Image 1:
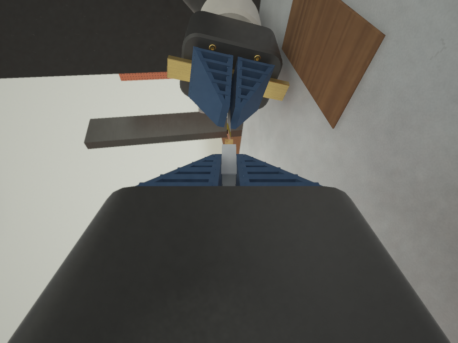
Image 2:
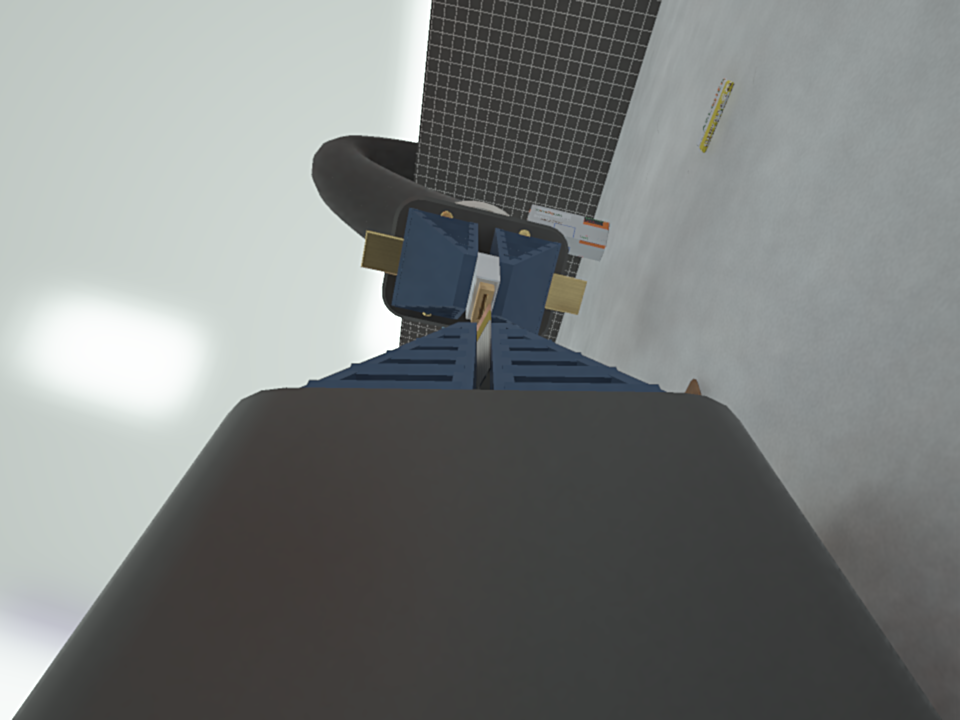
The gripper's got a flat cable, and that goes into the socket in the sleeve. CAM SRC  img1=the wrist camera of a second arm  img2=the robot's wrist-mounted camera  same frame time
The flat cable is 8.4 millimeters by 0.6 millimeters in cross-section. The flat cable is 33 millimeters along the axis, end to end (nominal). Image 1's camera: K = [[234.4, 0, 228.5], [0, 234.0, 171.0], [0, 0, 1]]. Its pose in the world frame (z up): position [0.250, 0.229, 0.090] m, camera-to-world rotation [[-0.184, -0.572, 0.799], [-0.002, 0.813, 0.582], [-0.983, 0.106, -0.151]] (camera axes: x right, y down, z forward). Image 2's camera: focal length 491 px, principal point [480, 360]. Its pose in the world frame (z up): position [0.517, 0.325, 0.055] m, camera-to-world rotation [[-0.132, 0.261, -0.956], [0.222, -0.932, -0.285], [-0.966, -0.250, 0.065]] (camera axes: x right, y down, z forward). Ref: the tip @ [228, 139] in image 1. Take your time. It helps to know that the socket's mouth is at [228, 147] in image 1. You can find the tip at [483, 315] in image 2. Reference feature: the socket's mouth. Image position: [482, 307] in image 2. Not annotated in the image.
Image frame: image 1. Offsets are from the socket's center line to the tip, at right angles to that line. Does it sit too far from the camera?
Yes.

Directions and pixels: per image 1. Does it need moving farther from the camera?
No.

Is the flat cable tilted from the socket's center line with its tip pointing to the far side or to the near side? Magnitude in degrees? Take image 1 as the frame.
0°

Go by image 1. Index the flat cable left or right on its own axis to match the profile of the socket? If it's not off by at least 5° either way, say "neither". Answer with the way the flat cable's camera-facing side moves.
Right

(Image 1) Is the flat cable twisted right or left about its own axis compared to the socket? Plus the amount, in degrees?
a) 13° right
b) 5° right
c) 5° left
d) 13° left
d

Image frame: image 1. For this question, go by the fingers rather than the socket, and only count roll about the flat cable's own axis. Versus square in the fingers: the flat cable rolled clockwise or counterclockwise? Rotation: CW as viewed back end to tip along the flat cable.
Clockwise
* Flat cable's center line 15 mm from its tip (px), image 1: [228, 123]
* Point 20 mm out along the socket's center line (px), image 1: [228, 124]
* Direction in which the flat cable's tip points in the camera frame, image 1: [0.00, 0.78, -0.63]
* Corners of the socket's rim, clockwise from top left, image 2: [483, 294], [487, 295], [480, 320], [477, 319]
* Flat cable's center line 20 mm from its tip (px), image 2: [482, 351]
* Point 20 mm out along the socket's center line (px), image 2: [481, 340]
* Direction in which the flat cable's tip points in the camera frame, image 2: [0.01, -0.54, 0.84]
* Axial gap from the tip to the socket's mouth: 9.0 mm
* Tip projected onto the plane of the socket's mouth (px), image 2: [483, 302]
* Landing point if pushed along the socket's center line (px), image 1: [228, 149]

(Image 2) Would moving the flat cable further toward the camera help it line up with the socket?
No

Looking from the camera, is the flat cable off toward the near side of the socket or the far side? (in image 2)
Near side
